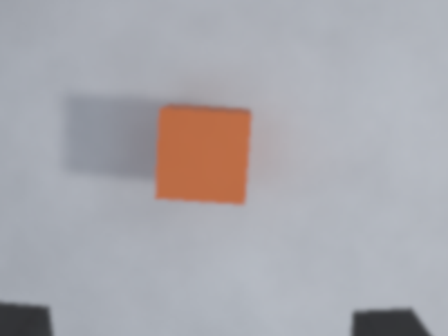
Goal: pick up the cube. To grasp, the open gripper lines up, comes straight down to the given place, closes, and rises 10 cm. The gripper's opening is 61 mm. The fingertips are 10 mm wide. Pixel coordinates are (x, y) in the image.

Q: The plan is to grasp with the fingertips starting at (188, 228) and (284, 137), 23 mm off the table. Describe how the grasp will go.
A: It slips out as the fingers close.
